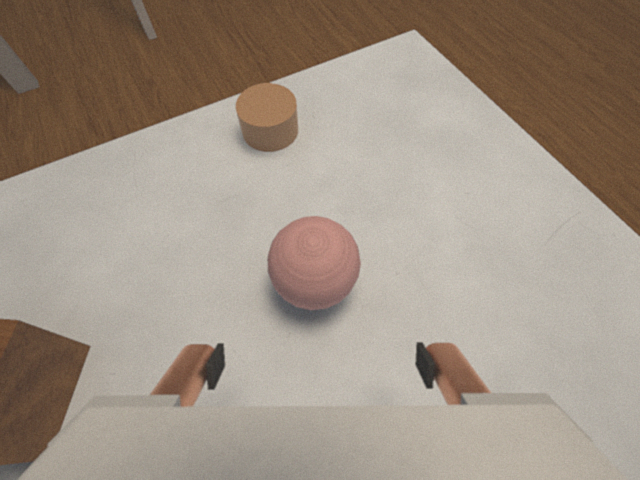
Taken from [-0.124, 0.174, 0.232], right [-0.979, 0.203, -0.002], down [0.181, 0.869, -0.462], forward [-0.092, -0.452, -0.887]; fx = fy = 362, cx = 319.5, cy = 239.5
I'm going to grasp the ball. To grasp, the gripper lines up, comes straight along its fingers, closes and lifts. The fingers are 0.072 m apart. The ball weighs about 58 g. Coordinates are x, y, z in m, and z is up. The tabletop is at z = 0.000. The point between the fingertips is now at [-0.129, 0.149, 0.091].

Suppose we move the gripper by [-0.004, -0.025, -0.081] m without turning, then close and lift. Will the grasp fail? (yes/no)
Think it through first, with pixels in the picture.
Open fingertips: [260, 334] and [378, 334]
Their height above the table: 0.009 m
Way in: clear.
Between the pads: nothing. They close 0.011 m to the side of it.
Answer: yes

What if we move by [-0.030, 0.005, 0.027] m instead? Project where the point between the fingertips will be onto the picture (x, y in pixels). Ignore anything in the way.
[418, 335]

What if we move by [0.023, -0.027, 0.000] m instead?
[251, 298]

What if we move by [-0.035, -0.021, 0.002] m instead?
[393, 284]

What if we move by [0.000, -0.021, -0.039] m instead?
[311, 324]

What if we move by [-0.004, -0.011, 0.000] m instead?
[324, 322]

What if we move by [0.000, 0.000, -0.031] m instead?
[320, 366]

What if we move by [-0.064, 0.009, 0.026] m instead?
[522, 326]

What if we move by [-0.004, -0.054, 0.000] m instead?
[304, 229]
